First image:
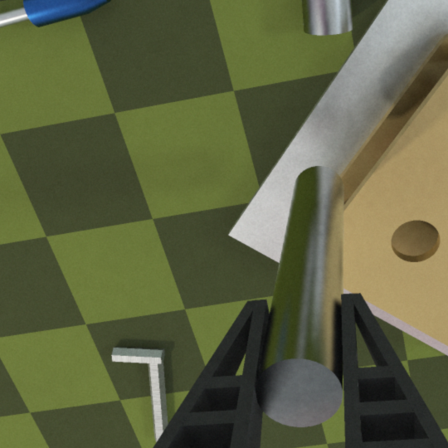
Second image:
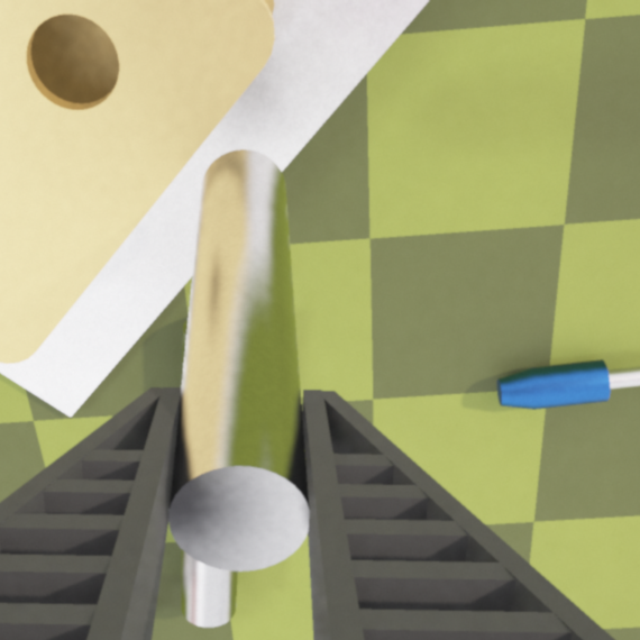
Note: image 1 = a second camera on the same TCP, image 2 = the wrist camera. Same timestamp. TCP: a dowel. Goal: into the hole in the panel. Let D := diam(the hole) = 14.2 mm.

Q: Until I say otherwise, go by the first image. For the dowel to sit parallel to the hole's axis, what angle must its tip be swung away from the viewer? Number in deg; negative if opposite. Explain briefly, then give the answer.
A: If it were straight, the dowel would be seen about 26° from end-on
It's seen about 24° from end-on
Its tail end leans 26 - 24 = 2° toward the viewer, so its tip points away from the viewer
So: -2
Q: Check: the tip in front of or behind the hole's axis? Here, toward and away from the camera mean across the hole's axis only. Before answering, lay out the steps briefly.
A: The first image: tip at (319, 189), hole at (415, 241)
The second image: tip at (243, 190), hole at (72, 63)
Let g be the gap along the axis, d the offset away from the first image's camera, and s the offset to the right in the first image
s ≈ -25.5 mm
In the first image it looks -19.9 mm out along the axis: 0.53 g + 0.84 d + 0.11 s = -19.9
In the second image it looks -0.2 mm out along the axis: 0.3 g - 0.74 d + 0.6 s = -0.2
Solving: g = 0.1 mm, d = -20.4 mm
So: in front
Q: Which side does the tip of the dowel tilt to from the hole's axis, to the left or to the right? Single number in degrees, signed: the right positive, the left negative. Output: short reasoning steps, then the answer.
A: Tip at (319, 189)
50 mm back along its center line: (309, 288)
If it were straight, that would be at (314, 297)
The difference has a component of 3.9 px to the left
At about 4.89 px/mm, that's 3.9 / 4.89 = 0.8 mm
Its tail end leans asin(0.8 / 50) = 1° that way, so its tip points to the right
So: 1
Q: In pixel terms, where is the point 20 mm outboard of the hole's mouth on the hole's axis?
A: (425, 281)
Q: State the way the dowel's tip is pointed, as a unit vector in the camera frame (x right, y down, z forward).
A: [0.03, -0.40, 0.91]
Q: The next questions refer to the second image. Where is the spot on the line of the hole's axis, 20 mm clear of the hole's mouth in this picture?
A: (48, 101)
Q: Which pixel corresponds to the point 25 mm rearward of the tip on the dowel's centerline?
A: (242, 261)
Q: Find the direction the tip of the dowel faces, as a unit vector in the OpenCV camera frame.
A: [-0.01, -0.60, 0.80]
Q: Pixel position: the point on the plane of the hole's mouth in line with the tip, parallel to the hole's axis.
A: (243, 189)
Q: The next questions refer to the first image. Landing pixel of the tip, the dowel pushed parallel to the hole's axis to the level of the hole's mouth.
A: (319, 188)
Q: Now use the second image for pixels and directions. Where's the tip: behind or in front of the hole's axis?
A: behind
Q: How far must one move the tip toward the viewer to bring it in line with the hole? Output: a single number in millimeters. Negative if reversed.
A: 10.2
